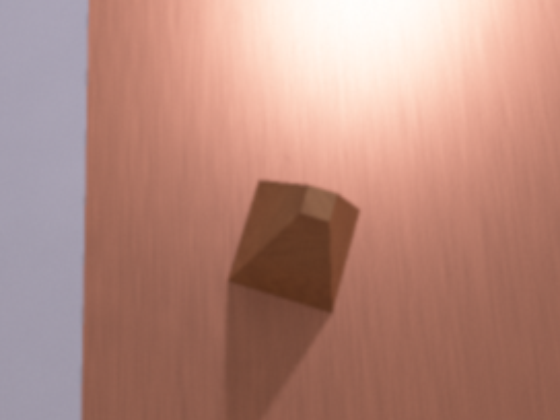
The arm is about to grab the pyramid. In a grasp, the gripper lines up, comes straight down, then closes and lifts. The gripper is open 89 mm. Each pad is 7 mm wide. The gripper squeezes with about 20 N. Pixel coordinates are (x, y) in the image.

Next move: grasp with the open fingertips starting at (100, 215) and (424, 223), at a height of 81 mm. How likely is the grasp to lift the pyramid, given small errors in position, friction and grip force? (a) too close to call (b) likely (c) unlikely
a
